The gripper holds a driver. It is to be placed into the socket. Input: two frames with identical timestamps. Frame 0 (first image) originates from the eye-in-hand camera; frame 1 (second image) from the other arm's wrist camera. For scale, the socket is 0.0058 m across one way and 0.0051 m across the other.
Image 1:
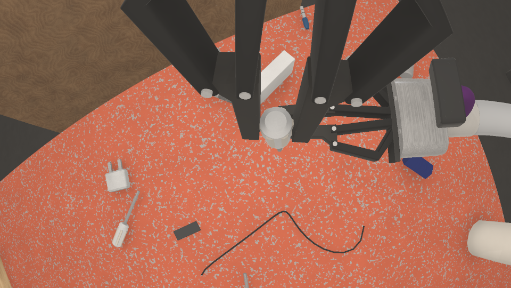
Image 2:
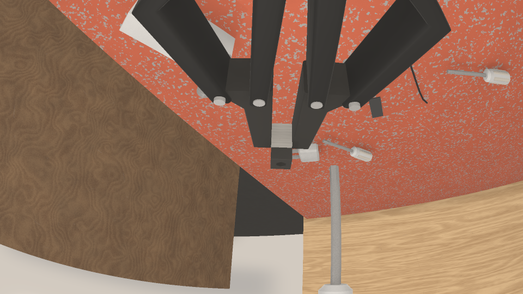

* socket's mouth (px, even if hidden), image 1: x=277, y=118
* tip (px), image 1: x=279, y=149
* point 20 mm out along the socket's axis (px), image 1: x=279, y=113
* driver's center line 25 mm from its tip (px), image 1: x=279, y=145
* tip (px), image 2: x=333, y=166
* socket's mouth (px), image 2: x=280, y=164
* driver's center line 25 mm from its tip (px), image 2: x=335, y=210
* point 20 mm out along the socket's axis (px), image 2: x=280, y=199
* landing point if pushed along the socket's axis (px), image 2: x=333, y=165
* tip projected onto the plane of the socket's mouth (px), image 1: x=279, y=149
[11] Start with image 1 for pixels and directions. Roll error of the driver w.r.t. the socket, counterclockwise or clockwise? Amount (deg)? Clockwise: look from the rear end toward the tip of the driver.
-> Unclear from this view: probably between 13.0° clockwise and 29.0° counterclockwise. A closer look or another angle would help.
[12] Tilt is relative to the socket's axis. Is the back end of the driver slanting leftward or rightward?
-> It slants leftward.
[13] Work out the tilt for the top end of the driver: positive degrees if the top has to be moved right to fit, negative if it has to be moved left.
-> +4.7°
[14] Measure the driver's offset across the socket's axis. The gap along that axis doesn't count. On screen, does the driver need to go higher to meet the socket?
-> Yes
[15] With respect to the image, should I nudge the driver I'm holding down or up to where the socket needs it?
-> up
